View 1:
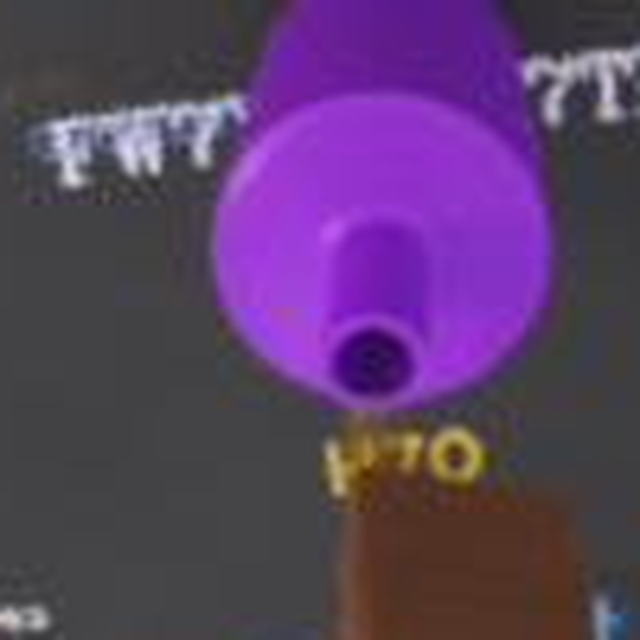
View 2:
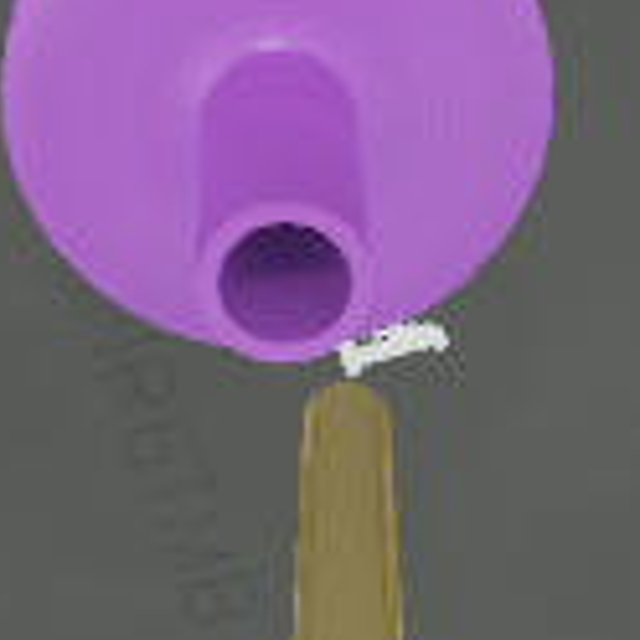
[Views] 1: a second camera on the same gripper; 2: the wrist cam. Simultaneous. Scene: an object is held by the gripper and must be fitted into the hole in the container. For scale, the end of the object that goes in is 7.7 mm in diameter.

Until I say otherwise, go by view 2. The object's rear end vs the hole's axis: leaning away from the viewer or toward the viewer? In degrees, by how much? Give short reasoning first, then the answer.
Tip at (346, 418)
20 mm back along its center line: (347, 574)
If it were straight, that would be at (357, 563)
The difference has a component of 10.9 px away from the viewer
At about 12.59 px/mm, that's 10.9 / 12.59 = 0.9 mm
Its rear end leans asin(0.9 / 20) = 3° that way, so its tip points toward the viewer
Answer: 3° away
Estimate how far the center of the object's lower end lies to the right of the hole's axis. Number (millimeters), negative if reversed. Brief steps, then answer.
Tip at (346, 418), hole at (285, 284)
Gap along the axis ≈ 21.7 mm
Pushed straight in, it lands at (336, 286)
Its miss has a component of 51.4 px to the right
Scale that way ≈ 12.52 px/mm
Offset = 51.4 / 12.52 = 4.1 mm
Answer: 4.1
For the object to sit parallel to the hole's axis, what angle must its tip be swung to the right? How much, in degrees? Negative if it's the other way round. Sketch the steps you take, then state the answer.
Tip at (346, 418)
20 mm back along its center line: (347, 574)
If it were straight, that would be at (357, 563)
The difference has a component of 10.8 px to the left
At about 14.88 px/mm, that's 10.8 / 14.88 = 0.7 mm
Its rear end leans asin(0.7 / 20) = 2° that way, so its tip points to the right
Answer: -2
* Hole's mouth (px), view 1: (373, 364)
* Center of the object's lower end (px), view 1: (375, 418)
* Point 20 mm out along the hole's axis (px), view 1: (368, 440)
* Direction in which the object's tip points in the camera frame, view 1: [0.01, -0.56, 0.83]
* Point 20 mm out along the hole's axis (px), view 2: (289, 404)
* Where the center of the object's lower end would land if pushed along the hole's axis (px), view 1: (380, 336)
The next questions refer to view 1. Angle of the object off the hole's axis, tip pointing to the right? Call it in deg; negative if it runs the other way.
-2
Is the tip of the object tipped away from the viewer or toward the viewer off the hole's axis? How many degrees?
2° toward
